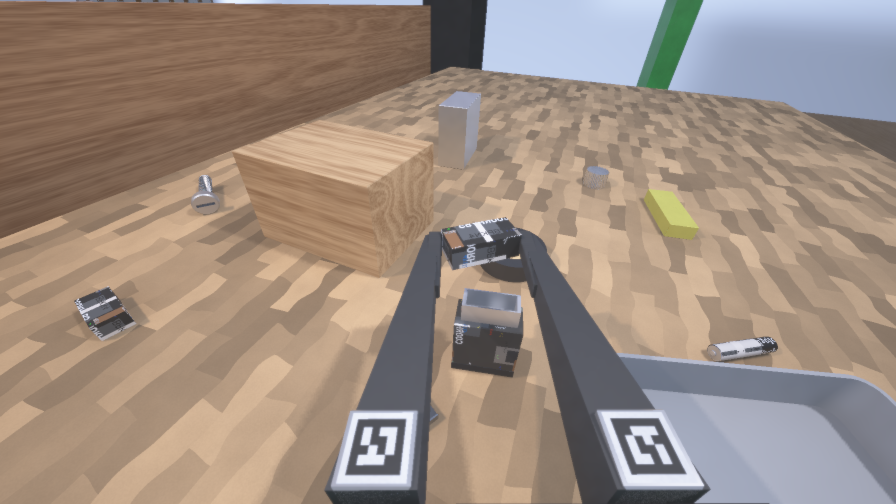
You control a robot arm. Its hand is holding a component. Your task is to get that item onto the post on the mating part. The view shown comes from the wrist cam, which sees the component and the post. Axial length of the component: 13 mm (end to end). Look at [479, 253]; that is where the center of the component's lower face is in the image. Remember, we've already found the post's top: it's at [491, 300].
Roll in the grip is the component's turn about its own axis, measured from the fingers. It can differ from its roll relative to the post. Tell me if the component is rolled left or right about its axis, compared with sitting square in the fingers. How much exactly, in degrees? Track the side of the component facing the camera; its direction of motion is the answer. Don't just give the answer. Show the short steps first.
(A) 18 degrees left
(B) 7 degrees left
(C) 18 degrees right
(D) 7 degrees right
Across its leading end, its midline runs from [446, 260] to [511, 246]
Square in the fingers, that would run from [445, 253] to [514, 253]
So it's rolled about 18° right
Answer: C
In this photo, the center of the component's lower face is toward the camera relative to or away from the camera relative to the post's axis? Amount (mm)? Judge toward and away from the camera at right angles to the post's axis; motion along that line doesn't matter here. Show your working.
Leading end at [479, 253], post at [491, 300]
Gap along the axis ≈ 23.6 mm
Pushed straight on, it lands at [476, 285]
Its miss has a component of 11.7 px away from the camera
Scale that way ≈ 1.29 px/mm
Offset = 11.7 / 1.29 = 9.1 mm
Answer: away, 9.1 mm
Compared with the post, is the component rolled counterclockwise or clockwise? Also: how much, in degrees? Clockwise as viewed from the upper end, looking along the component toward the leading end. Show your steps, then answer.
Across its leading end, its midline runs from [446, 260] to [511, 246]
Matched to the post, that would run from [445, 250] to [514, 256]
So it's rolled about 27° counterclockwise
Answer: counterclockwise, 27 degrees
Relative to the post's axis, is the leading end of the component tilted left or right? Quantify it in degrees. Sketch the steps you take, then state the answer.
Leading end at [479, 253]
10 mm back along its center line: [480, 237]
If it were straight, that would be at [481, 237]
The difference has a component of 0.9 px left
At about 2.0 px/mm, that's 0.9 / 2.0 = 0.4 mm
Its upper end leans asin(0.4 / 10) = 2° that way, so its leading end points right
Answer: right, 2 degrees
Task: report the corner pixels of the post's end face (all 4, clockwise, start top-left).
[464, 288], [520, 295], [521, 313], [461, 305]
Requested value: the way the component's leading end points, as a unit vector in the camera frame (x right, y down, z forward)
[0.00, 0.81, 0.58]
